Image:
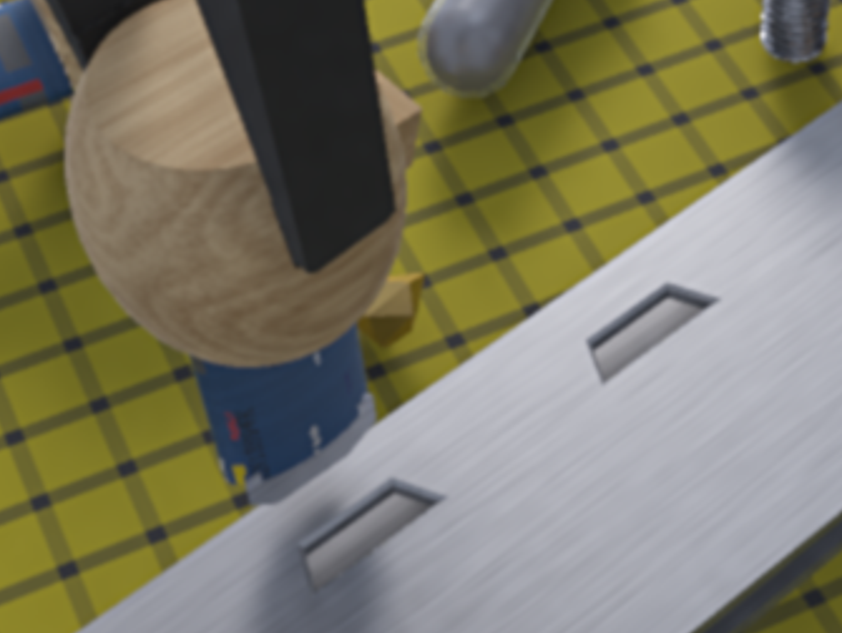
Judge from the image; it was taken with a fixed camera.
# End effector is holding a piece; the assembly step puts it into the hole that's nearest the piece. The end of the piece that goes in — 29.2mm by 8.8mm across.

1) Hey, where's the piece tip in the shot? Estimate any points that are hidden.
(305, 471)
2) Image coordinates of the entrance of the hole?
(363, 528)
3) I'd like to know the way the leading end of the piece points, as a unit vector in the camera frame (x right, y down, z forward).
[-0.03, 0.54, 0.84]
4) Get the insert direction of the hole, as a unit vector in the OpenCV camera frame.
[0.00, 0.54, 0.84]
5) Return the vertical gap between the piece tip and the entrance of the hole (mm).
4.9 mm
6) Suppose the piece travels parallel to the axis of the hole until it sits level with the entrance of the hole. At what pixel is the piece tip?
(309, 485)
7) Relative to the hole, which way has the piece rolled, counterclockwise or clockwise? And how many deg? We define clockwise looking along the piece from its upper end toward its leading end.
counterclockwise, 1°
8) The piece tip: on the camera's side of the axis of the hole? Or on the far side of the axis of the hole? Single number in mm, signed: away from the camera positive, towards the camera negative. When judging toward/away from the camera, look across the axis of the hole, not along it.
12.7
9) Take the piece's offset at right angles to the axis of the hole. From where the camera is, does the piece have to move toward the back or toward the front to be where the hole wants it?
front
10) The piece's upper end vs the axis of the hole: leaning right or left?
right
